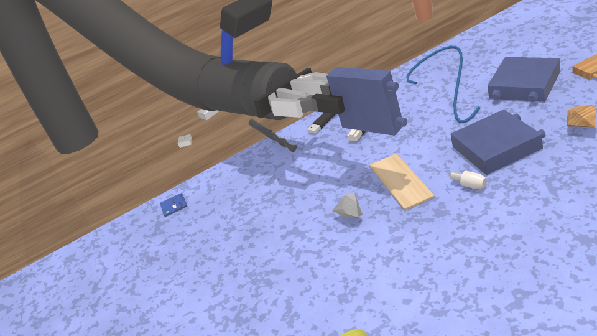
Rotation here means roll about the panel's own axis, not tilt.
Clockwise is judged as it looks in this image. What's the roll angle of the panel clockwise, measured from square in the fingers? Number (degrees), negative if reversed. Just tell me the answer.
-8
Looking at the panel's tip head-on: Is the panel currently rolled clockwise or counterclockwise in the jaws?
Counterclockwise
